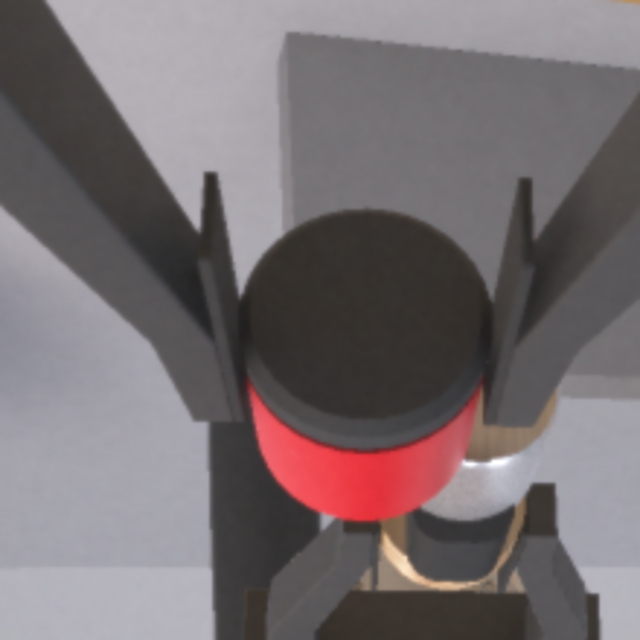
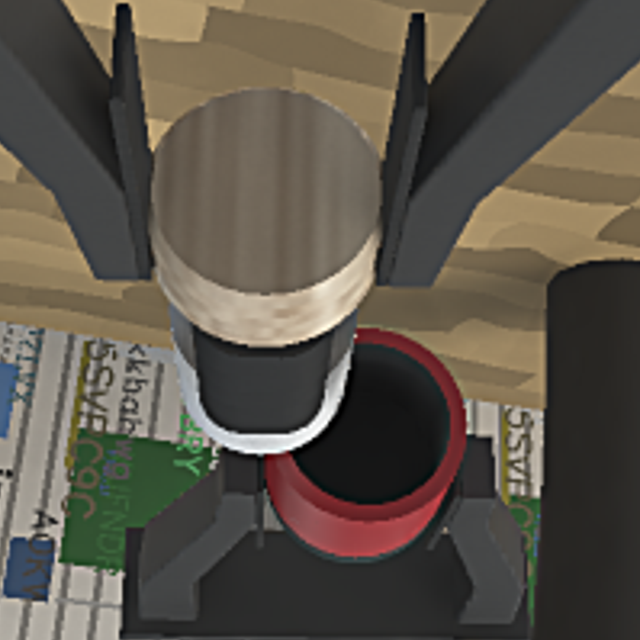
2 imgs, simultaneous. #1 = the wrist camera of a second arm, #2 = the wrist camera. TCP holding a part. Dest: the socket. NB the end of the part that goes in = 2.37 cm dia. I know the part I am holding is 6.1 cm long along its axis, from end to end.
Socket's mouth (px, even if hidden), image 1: [364, 417]
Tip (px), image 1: [475, 385]
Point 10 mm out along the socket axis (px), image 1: [364, 444]
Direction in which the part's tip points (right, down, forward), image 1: [0.03, -0.39, -0.92]
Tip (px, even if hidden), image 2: [262, 375]
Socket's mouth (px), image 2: [367, 422]
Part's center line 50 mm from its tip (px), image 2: [265, 232]
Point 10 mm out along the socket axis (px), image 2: [372, 401]
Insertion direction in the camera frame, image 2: [-0.05, 0.41, 0.91]
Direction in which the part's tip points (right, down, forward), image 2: [-0.05, 0.41, 0.91]
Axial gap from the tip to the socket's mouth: 2 mm
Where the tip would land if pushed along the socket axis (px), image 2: [262, 380]
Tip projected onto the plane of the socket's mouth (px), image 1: [476, 379]

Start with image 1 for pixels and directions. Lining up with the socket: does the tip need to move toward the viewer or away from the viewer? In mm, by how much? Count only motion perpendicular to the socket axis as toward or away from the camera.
Toward, 8 mm

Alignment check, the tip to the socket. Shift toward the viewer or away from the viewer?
Toward
